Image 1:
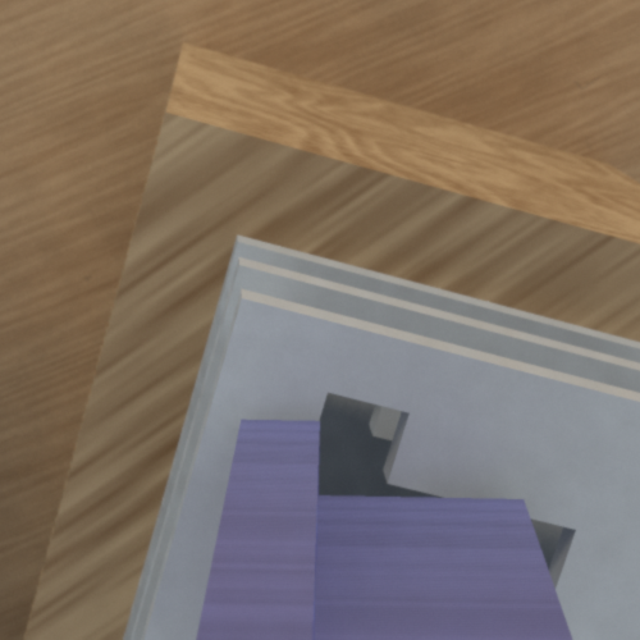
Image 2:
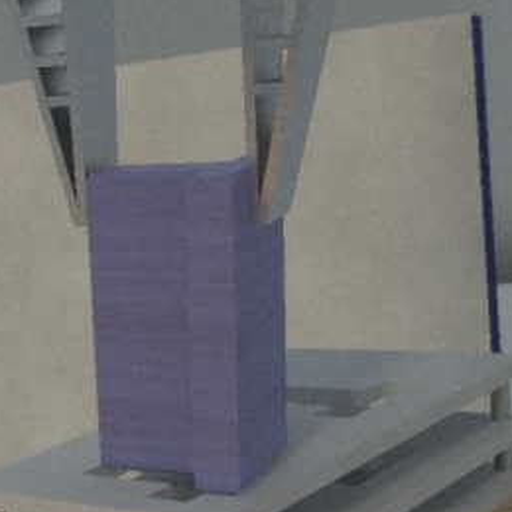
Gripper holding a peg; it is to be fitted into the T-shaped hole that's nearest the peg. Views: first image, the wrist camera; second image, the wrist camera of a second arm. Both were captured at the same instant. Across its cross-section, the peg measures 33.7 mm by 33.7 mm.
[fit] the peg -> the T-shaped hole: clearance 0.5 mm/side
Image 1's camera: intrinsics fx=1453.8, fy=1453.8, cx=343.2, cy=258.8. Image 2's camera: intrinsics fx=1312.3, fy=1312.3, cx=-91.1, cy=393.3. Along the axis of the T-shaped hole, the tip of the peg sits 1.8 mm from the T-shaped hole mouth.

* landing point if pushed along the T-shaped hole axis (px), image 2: (188, 472)
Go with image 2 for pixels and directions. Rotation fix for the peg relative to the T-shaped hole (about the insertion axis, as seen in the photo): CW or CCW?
CW
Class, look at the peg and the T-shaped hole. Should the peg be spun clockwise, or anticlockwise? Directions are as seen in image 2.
clockwise
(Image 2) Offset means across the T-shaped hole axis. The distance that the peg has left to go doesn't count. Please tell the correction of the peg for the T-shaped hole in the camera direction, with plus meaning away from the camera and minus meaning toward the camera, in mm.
+3.5 mm
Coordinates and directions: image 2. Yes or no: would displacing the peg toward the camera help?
No
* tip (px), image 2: (187, 464)
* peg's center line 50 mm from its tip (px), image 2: (178, 235)
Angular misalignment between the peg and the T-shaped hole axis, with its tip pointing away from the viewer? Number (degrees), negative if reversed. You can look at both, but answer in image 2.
3
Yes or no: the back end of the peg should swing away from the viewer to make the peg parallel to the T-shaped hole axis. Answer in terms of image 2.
yes
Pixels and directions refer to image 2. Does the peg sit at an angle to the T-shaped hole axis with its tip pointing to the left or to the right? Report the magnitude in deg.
left, 4°
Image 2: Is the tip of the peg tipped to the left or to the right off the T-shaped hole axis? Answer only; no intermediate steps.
left
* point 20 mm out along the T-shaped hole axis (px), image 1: (449, 634)
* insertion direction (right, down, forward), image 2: [0.15, 0.97, 0.20]
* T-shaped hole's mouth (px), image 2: (166, 470)
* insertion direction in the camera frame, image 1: [-0.09, -0.23, 0.97]
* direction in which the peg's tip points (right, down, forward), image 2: [0.09, 0.96, 0.26]
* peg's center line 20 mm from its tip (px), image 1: (385, 626)
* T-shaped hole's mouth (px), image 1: (423, 556)
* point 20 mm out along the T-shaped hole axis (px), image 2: (156, 382)
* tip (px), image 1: (380, 552)
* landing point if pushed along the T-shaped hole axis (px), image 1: (378, 546)
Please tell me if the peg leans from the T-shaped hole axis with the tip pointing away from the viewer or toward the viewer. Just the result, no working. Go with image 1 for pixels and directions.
away
